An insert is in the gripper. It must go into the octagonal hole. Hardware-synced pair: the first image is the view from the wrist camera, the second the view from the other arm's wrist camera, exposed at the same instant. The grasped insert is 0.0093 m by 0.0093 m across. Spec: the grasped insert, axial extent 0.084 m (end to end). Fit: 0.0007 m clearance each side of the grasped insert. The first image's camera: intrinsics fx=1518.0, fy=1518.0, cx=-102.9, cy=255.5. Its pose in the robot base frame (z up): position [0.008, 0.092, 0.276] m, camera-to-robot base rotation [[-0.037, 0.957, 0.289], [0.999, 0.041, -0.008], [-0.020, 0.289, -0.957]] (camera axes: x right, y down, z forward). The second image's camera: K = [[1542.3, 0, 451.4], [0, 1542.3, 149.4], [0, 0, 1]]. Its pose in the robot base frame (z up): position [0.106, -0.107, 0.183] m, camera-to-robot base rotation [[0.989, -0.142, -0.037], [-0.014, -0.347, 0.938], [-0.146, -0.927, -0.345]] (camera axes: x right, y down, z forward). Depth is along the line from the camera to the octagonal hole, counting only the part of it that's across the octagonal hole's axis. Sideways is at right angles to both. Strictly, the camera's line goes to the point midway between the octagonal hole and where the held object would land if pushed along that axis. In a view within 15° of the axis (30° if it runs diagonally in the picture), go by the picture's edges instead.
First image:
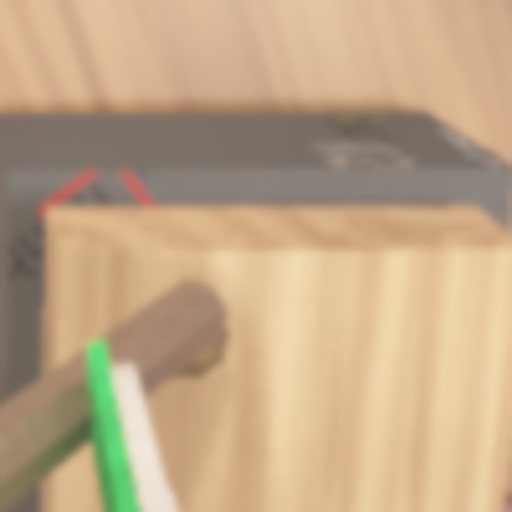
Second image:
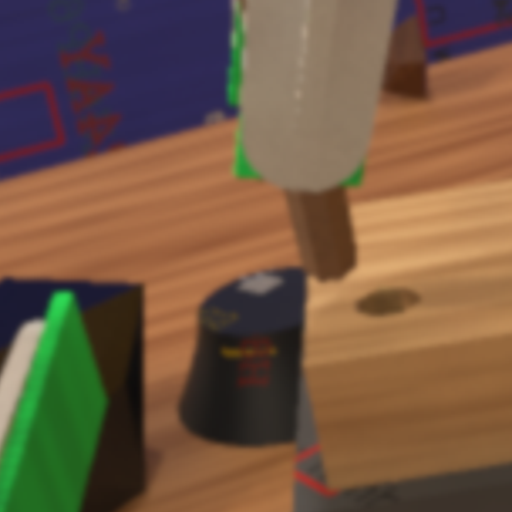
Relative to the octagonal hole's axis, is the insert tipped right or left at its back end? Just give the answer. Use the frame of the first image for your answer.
Left
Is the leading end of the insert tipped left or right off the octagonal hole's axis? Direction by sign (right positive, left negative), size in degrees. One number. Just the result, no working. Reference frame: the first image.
31
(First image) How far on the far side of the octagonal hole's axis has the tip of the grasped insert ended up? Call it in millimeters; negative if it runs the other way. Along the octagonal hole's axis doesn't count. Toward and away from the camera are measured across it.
-8.0
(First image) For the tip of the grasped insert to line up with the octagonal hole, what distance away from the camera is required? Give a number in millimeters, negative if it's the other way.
8.0
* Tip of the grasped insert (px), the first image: (195,313)
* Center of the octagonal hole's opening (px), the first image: (189,344)
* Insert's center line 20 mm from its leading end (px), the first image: (129,362)
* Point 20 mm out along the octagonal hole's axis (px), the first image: (214,397)
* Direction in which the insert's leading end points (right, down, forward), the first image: [0.57, -0.28, 0.77]
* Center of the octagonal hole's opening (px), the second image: (388,300)
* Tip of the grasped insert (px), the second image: (330,258)
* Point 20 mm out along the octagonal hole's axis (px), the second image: (369,194)
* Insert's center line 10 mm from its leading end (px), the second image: (323,225)
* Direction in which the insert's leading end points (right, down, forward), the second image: [0.05, 0.59, 0.80]
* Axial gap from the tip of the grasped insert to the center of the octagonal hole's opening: 10.2 mm
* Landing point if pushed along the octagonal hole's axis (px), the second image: (340,312)
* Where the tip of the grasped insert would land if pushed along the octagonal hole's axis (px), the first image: (183,290)
